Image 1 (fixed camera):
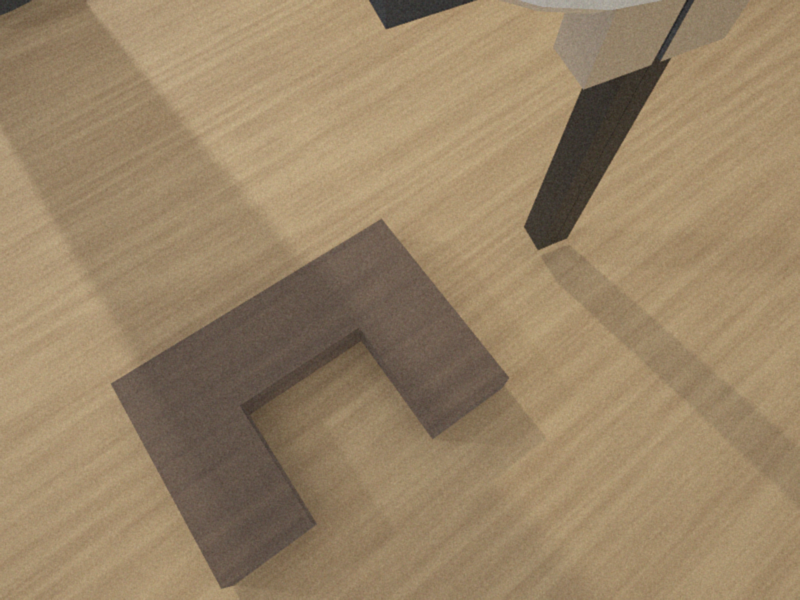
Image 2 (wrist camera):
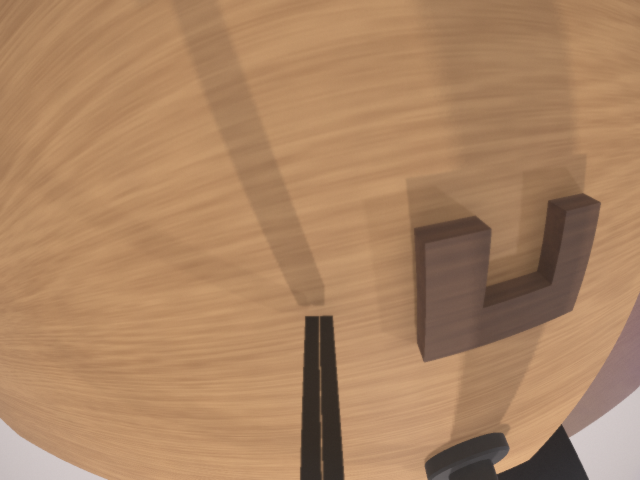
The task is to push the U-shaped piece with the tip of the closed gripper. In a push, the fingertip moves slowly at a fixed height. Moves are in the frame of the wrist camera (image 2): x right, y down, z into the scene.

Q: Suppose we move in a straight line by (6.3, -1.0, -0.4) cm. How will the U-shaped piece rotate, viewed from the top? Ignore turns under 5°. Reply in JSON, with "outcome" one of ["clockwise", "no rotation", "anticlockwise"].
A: {"outcome": "no rotation"}

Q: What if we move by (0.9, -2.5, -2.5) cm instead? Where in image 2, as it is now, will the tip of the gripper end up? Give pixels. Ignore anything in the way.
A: (347, 264)
